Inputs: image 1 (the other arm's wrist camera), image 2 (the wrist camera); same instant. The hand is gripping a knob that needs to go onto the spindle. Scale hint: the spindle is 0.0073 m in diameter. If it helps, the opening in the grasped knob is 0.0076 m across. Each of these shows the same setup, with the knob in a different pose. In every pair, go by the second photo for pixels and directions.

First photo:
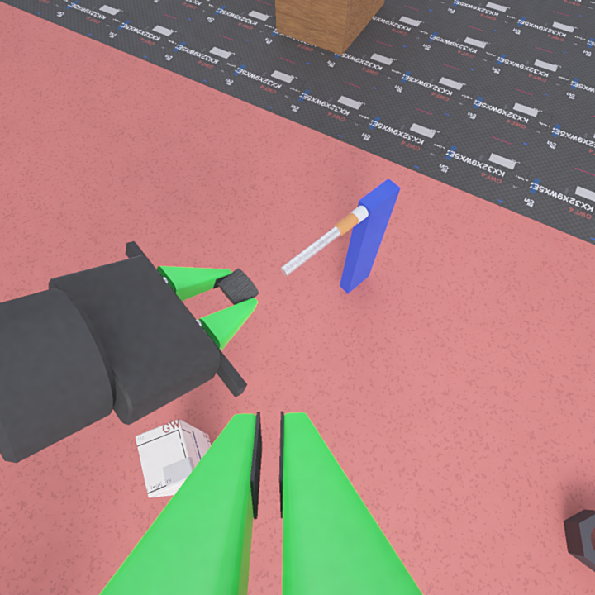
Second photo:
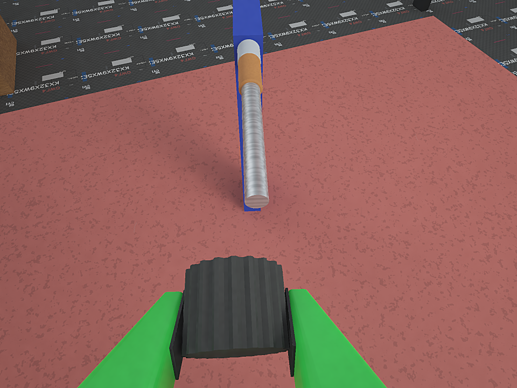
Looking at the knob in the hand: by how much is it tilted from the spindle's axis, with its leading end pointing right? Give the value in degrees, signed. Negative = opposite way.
-1

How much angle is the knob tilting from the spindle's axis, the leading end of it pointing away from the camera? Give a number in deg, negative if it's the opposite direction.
-4

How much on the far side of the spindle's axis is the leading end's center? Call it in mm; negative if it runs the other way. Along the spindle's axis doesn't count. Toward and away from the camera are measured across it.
-9.4
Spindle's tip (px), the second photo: (256, 201)

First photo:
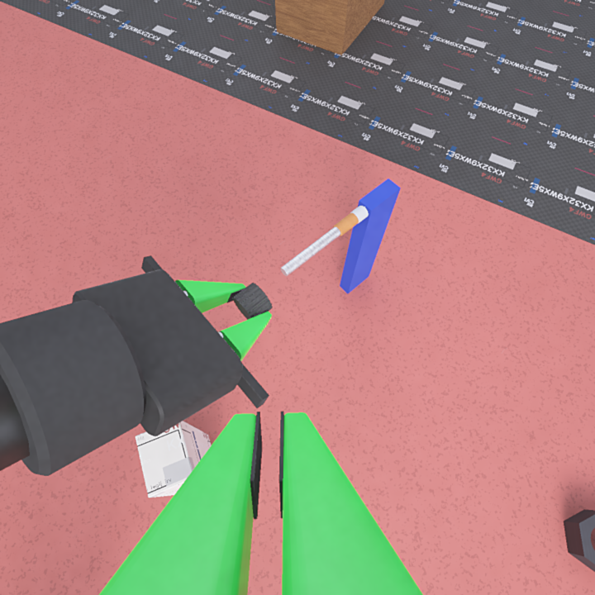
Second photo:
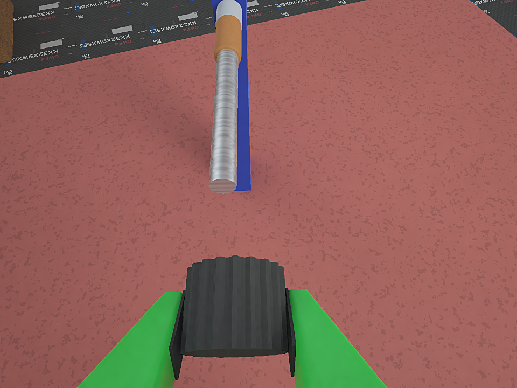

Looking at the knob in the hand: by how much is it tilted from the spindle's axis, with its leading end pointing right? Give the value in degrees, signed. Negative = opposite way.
0

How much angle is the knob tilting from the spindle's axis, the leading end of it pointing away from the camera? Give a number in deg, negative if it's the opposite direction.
0

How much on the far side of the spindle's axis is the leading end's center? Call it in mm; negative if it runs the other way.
0.5
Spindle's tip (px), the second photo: (222, 186)

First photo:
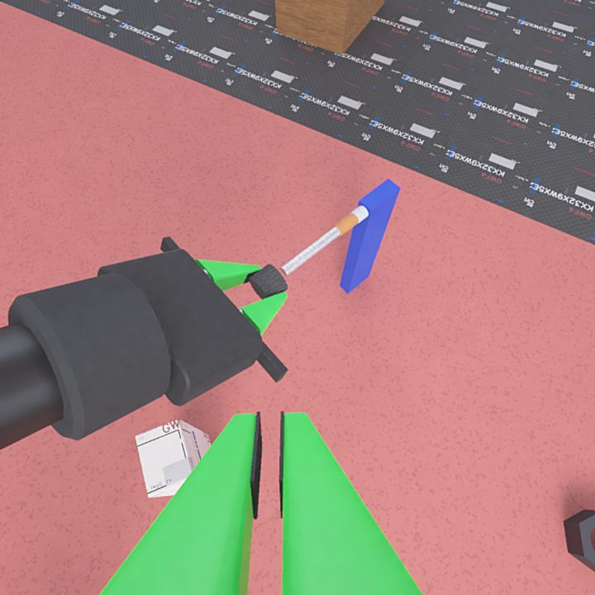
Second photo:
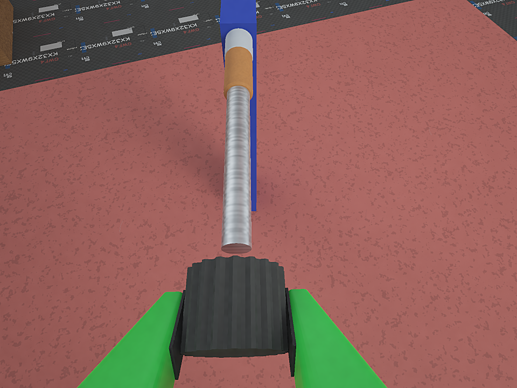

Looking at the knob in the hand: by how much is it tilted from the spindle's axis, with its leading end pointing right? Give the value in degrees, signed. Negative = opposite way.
0

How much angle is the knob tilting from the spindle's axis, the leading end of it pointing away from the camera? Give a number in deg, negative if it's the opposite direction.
0

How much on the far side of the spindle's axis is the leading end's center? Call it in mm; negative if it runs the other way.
0.0
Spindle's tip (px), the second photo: (236, 248)

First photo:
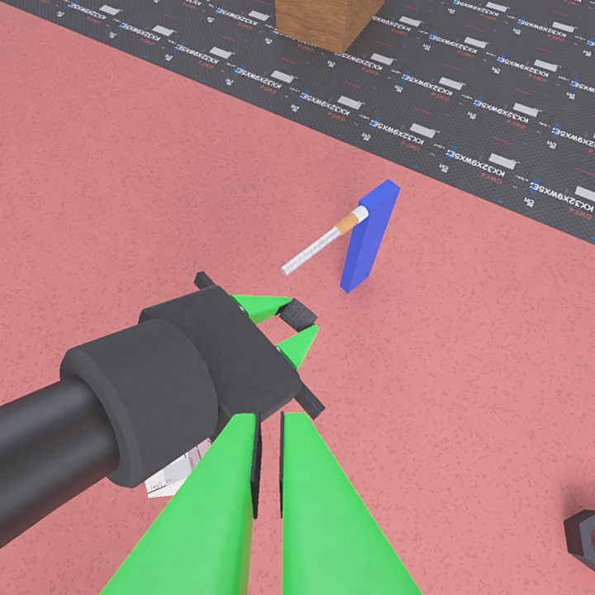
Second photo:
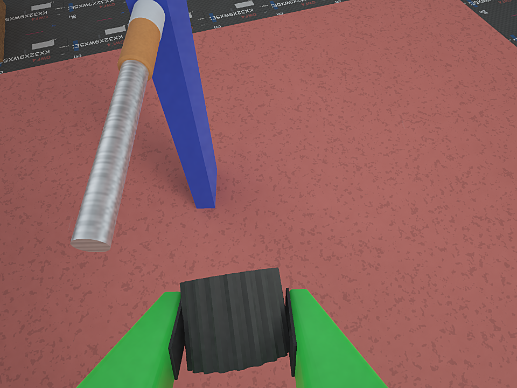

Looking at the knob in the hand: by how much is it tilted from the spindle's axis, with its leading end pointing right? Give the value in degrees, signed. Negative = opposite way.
-11

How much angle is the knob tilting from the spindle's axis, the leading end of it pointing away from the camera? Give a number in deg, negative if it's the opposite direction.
-13

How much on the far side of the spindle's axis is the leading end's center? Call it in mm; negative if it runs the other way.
2.9
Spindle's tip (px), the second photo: (90, 245)

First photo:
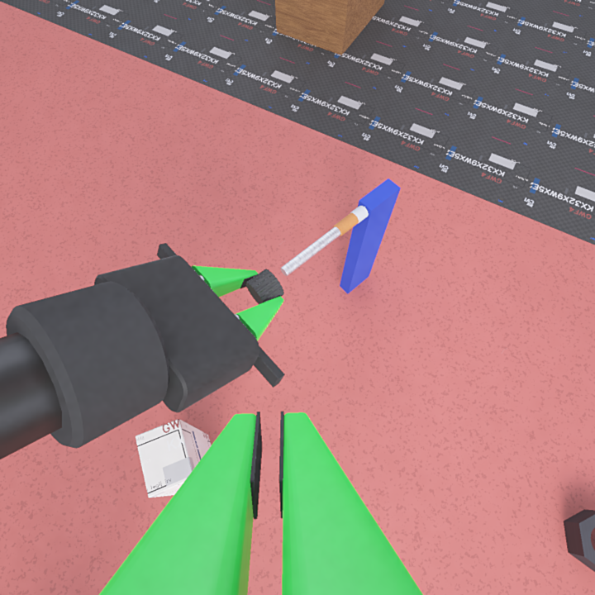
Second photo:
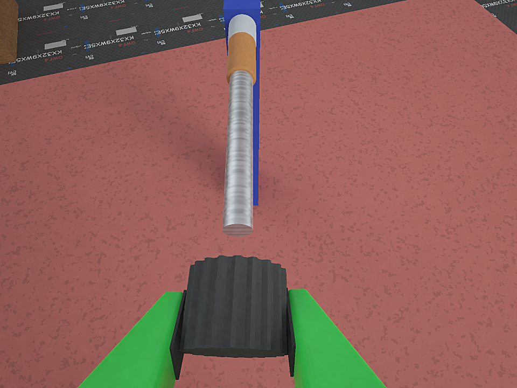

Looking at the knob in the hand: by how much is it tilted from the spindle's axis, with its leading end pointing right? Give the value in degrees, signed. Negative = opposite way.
2

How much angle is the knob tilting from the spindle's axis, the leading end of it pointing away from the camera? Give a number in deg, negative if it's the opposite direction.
0

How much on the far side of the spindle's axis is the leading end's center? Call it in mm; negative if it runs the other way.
3.2
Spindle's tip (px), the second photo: (237, 230)
